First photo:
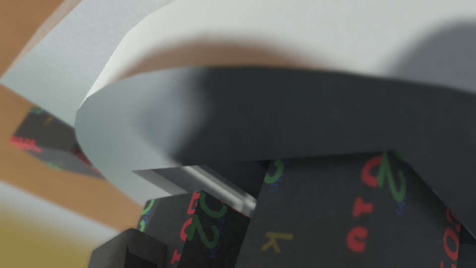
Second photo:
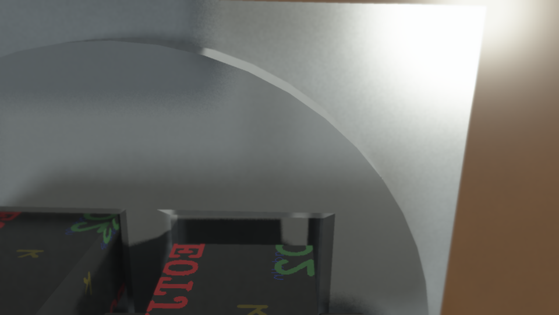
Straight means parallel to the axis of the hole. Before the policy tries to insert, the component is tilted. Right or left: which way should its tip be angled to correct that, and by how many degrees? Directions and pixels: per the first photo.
Right, 5 degrees
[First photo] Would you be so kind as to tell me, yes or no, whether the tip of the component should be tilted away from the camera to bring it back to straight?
No
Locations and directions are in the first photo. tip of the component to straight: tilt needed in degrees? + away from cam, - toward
-4°
